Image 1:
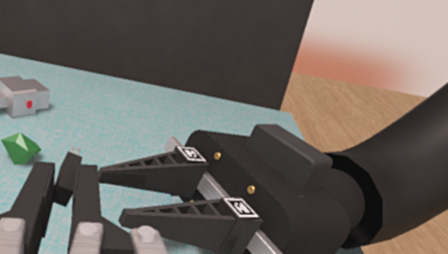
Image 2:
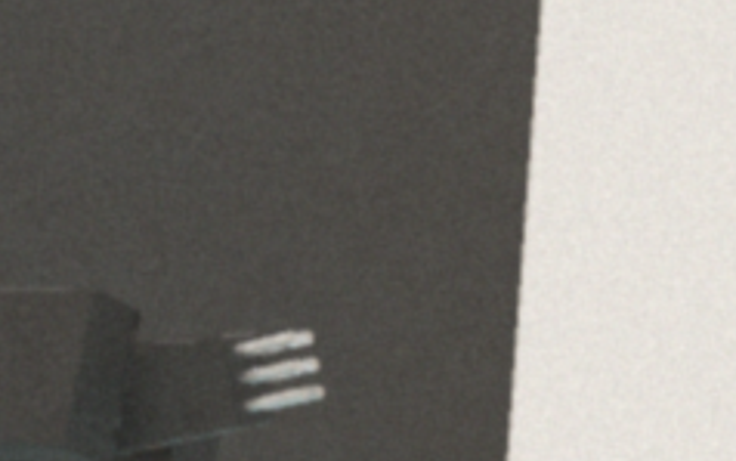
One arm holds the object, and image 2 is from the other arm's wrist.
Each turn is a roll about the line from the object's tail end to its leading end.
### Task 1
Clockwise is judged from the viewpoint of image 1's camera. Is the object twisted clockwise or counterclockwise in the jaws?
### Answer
Clockwise
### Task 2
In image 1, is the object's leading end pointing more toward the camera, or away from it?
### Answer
Away
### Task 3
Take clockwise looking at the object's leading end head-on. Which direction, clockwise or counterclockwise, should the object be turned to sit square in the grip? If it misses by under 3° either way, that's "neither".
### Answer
Clockwise
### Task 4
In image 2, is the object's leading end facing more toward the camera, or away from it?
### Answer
Toward
